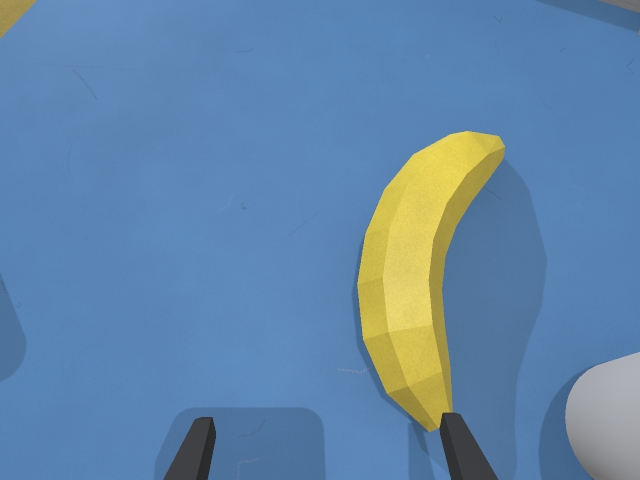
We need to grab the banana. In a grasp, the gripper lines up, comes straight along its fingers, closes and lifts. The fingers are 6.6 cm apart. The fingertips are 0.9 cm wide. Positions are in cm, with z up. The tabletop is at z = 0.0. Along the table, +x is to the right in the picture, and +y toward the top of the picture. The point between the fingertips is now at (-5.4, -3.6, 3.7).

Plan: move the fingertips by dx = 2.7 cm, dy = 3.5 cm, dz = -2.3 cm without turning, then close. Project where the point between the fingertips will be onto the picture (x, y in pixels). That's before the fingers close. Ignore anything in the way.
(400, 313)

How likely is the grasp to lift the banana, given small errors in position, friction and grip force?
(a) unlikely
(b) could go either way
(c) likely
c

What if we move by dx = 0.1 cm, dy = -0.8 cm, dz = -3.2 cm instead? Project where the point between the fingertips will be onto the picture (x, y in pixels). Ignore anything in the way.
(330, 439)
